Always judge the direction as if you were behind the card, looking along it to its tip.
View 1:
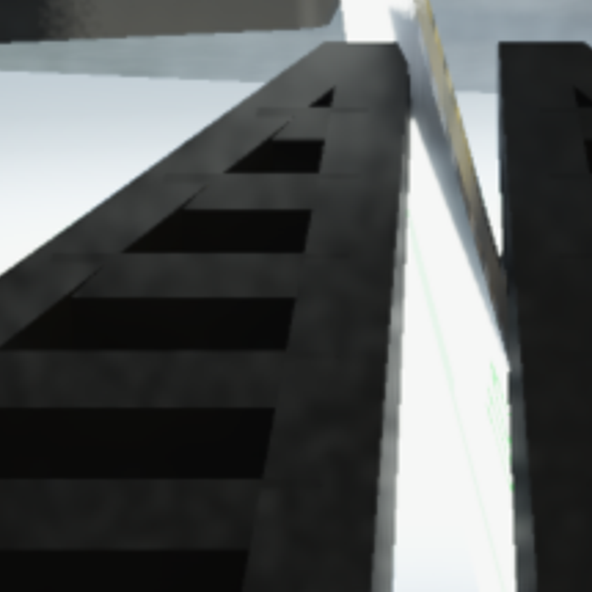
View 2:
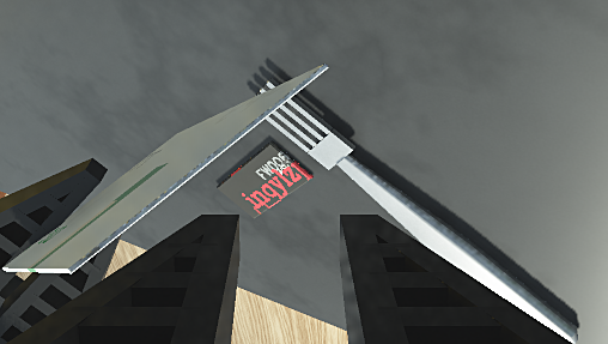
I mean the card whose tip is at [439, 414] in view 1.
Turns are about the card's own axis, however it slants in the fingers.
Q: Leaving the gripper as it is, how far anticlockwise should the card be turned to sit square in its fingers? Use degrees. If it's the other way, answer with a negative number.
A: -15

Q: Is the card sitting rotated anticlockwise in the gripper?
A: Yes
